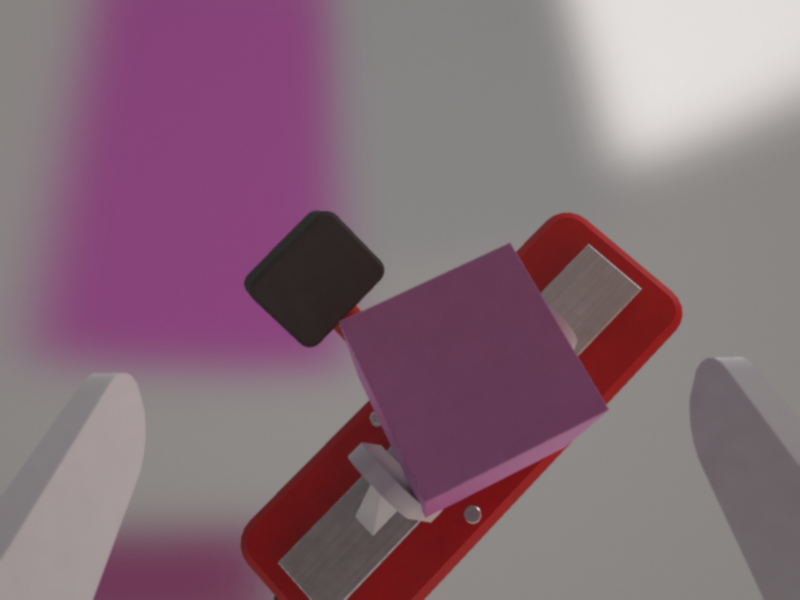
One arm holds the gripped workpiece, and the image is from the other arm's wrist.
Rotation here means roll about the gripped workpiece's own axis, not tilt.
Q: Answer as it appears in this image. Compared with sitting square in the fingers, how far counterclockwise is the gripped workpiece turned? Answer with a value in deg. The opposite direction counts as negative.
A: -19
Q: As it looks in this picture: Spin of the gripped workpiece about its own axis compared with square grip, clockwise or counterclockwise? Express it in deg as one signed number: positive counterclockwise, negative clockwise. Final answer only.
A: -19
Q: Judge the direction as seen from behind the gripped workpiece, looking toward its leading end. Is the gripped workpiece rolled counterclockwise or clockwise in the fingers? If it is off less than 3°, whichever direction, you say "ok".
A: counterclockwise
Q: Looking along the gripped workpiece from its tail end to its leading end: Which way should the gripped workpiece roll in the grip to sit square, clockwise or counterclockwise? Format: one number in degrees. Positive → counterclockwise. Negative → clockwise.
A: -19
